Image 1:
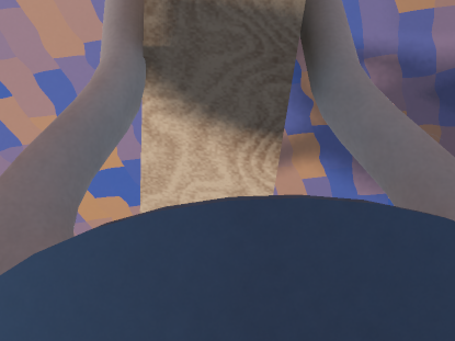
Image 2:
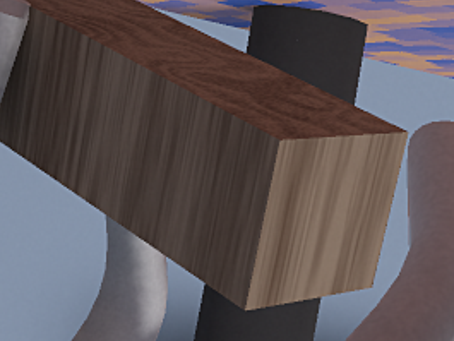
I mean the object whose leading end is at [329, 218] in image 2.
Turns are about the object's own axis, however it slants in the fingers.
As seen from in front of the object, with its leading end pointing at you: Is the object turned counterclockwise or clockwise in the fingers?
counterclockwise
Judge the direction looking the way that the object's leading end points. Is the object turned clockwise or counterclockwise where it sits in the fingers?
clockwise
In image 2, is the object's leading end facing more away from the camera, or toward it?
toward
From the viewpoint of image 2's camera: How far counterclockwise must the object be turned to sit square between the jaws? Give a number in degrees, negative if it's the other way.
-12
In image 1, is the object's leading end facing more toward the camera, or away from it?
away
